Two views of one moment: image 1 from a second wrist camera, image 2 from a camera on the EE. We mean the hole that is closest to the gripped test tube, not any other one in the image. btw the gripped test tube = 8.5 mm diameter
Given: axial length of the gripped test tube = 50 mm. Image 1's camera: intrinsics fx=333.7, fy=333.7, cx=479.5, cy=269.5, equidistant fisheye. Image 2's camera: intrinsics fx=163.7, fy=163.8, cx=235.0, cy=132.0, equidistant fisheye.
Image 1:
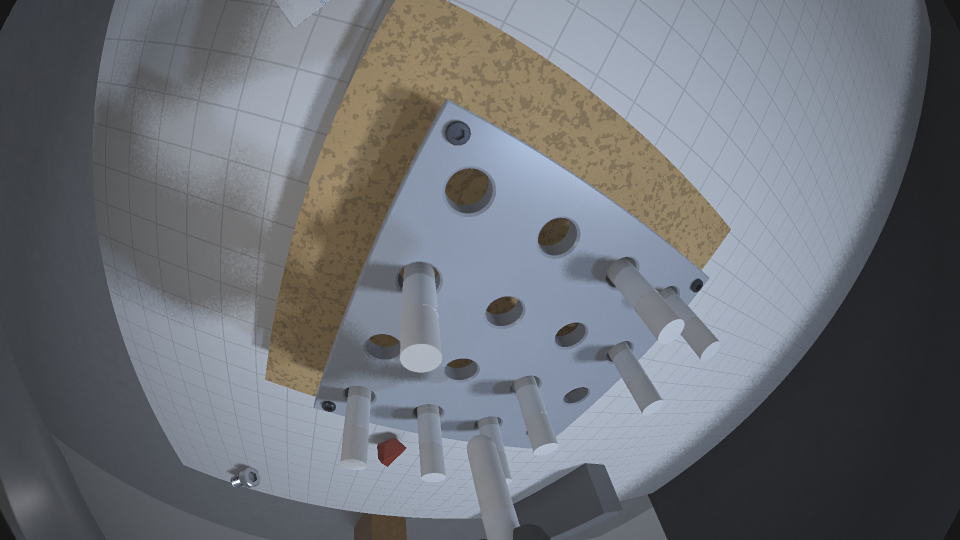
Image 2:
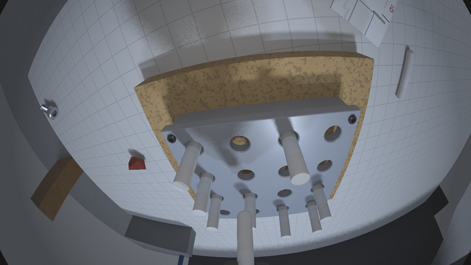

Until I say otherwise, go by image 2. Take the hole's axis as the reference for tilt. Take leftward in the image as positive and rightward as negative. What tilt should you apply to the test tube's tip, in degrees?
-3°

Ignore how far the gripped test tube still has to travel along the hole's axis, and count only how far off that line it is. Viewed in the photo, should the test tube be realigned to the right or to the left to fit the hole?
Right

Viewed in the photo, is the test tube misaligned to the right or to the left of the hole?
Left

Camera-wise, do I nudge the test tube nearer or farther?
nearer
